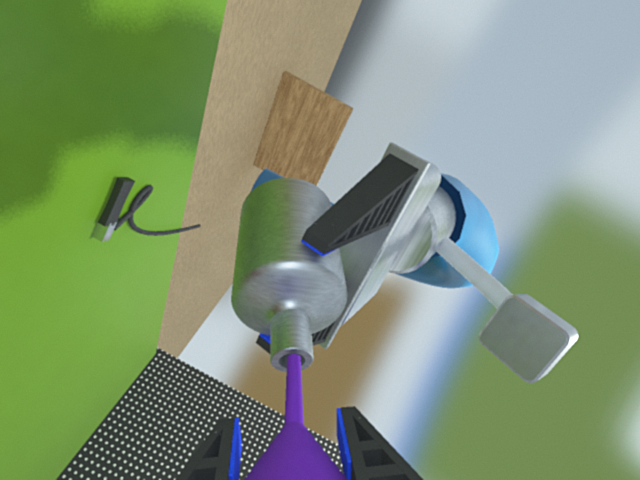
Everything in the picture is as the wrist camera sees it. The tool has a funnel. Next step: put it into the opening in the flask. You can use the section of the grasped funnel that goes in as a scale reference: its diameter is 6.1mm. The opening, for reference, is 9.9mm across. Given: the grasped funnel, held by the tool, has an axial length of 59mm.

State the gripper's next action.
Move the funnel 4 mm away from the camera. Then guide it straight in.
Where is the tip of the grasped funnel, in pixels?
(293, 357)
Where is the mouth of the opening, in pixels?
(291, 361)
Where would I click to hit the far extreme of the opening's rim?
(292, 368)
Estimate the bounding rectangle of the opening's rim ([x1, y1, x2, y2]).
[278, 353, 305, 368]
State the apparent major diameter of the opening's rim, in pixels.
27
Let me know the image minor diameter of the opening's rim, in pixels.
15
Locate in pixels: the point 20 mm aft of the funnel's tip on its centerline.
(293, 411)
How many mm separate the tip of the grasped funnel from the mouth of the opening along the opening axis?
1 mm
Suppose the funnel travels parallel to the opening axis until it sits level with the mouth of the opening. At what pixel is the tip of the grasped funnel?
(293, 354)
